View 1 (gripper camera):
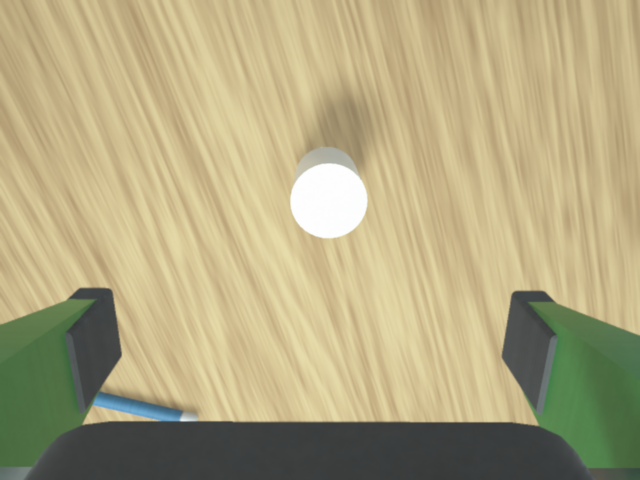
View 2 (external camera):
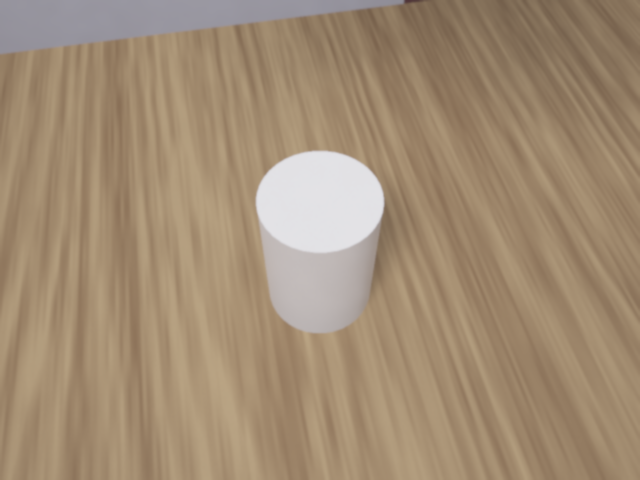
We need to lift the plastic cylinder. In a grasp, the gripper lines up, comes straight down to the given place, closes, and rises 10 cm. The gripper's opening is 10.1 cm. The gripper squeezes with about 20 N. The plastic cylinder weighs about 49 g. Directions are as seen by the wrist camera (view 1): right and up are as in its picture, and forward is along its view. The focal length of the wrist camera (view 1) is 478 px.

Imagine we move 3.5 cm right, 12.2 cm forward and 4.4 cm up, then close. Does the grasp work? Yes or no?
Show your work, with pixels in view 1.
Open fingertips: [285, 196] and [481, 198]
Their height above the table: 3.5 cm
Way in: clear.
The fingers overlap it by 1.7 cm from their tips.
Width at the pads: 3.5 cm
Once gripped, the pads press on it head-on.
Weight: about 49 g
Center of mass: [327, 188], 0.2 cm horizontally from the middle of where it's gripped
The pads can hold that.
Answer: Yes
